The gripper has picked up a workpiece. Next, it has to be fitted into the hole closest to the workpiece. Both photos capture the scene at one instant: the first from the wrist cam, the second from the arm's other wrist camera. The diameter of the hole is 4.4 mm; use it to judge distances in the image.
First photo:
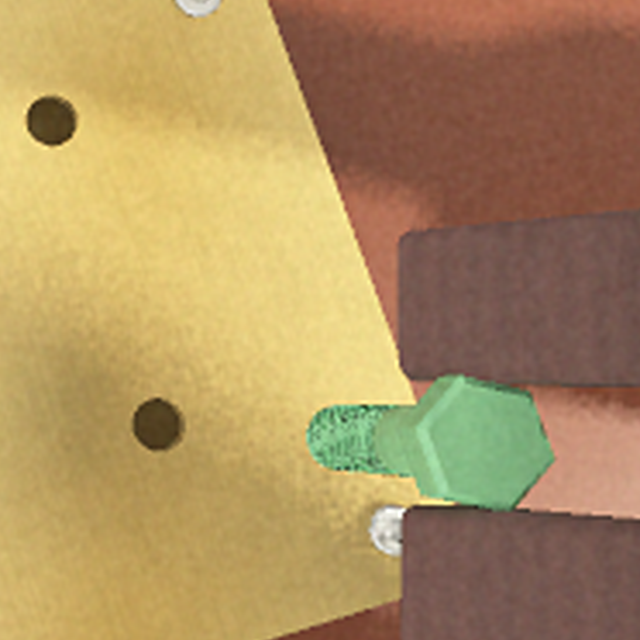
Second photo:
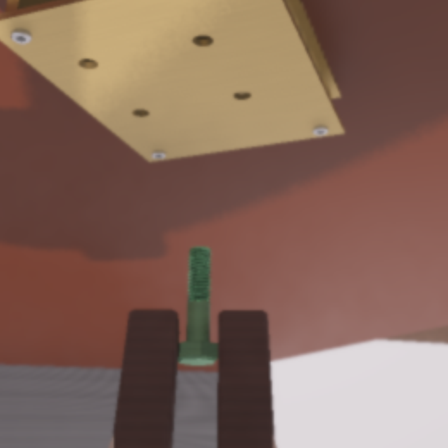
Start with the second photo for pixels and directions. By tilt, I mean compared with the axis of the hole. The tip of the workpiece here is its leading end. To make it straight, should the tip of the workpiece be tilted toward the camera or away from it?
The tip should be tilted 4° toward the camera.

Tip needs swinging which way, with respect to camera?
Toward the camera.
